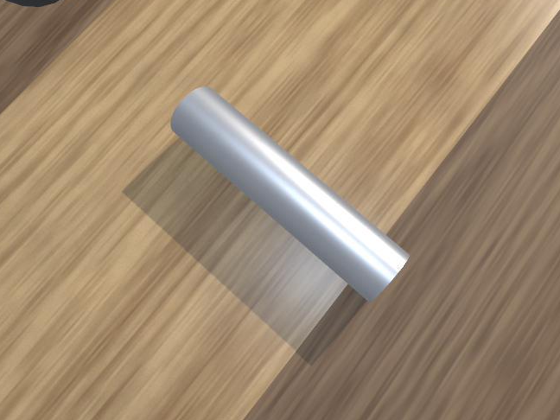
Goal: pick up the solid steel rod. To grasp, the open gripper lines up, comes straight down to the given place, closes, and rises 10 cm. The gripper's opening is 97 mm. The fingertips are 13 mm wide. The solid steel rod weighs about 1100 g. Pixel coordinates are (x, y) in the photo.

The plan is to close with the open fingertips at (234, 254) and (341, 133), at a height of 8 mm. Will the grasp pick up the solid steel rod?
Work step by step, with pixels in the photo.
Way in: clear.
The fingers overlap it by 26 mm from their tips.
Width at the pads: 34 mm
Once gripped, the pads press on it head-on.
Weight: about 1100 g
Center of mass: (287, 191), 1 mm horizontally from the middle of where it's gripped
The pads can hold that.
Answer: Yes
